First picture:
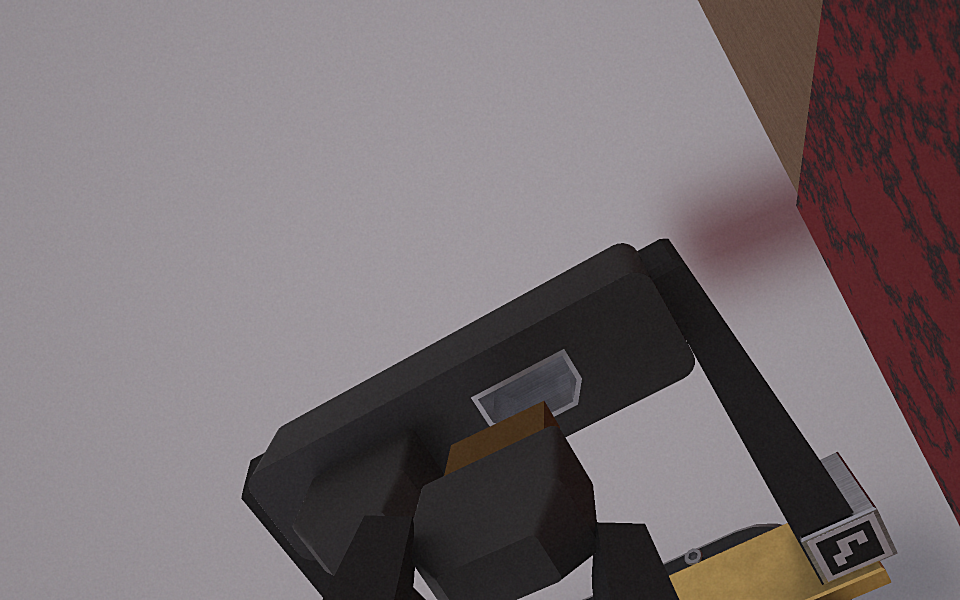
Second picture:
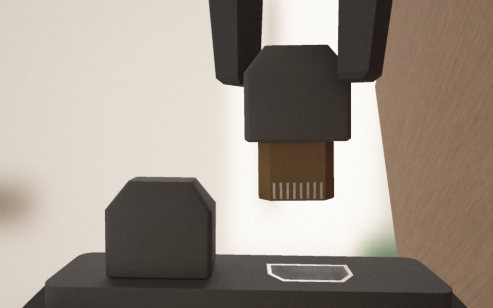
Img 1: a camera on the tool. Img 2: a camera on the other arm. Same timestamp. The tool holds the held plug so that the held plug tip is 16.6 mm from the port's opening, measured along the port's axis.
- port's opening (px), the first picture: (531, 397)
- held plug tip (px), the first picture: (510, 443)
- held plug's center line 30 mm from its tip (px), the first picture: (500, 560)
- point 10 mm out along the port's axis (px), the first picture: (532, 423)
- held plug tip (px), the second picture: (295, 198)
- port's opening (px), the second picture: (309, 272)
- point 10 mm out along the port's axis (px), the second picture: (310, 229)
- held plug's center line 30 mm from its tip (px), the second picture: (295, 64)
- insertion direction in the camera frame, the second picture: [-0.01, 1.00, 0.08]
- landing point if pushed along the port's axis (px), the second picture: (294, 269)
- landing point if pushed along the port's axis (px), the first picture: (510, 397)
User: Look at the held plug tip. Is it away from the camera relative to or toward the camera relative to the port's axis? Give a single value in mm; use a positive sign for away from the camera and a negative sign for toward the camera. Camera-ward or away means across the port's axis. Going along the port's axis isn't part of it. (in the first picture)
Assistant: 0.0
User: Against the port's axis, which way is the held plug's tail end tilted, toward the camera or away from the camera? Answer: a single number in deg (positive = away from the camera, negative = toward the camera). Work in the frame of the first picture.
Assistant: -1
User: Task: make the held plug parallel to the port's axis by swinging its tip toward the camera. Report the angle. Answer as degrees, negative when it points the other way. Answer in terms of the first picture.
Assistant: 1
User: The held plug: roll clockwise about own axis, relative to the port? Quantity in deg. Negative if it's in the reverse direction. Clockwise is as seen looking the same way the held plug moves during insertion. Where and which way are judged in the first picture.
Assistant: 1
